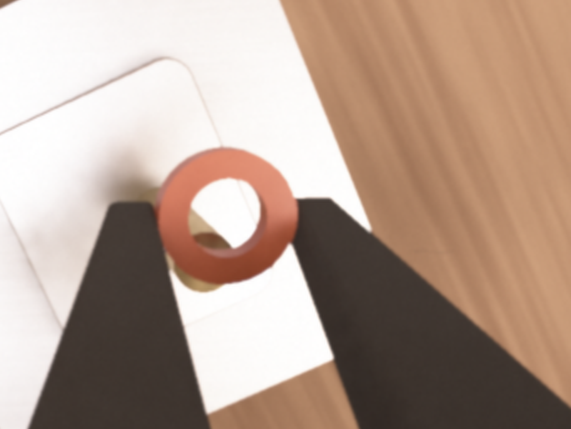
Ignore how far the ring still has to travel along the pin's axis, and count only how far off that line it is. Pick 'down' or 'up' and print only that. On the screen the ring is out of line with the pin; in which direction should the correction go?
down

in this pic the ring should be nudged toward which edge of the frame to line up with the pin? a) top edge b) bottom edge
b
